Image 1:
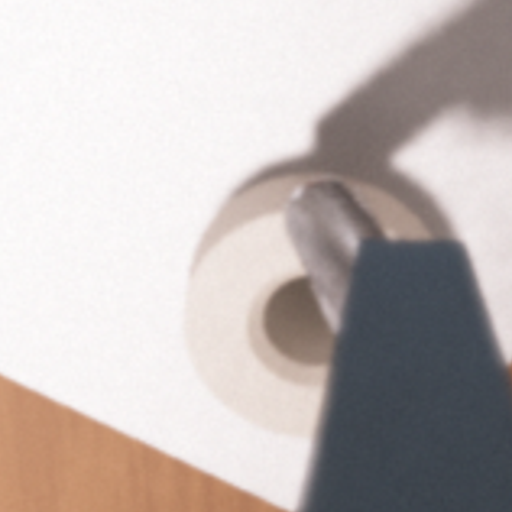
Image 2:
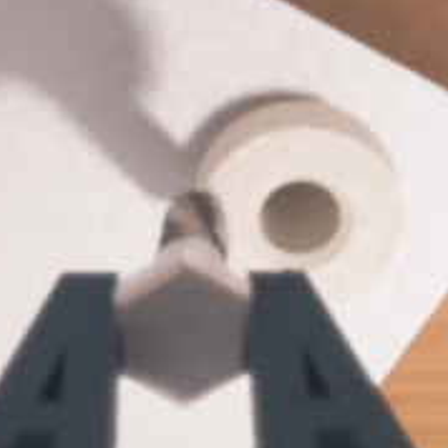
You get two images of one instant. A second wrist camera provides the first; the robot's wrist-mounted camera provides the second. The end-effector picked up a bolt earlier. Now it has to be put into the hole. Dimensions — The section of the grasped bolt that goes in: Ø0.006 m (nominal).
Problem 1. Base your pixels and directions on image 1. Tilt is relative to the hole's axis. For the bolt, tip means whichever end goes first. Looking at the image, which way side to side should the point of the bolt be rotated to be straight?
Right

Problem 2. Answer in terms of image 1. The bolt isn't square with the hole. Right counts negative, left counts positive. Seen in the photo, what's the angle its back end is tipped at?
-14.4°

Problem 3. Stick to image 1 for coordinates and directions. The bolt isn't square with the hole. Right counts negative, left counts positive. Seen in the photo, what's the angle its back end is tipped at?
-14.4°

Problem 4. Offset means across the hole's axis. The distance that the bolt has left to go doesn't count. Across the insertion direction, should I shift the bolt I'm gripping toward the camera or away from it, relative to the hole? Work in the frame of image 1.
I should shift it away from the camera.

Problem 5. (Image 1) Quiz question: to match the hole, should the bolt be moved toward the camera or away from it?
Away from it

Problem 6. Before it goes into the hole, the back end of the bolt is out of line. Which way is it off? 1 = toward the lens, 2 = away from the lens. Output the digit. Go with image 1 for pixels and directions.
1

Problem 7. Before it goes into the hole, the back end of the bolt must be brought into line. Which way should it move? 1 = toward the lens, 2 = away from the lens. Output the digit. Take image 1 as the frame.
2
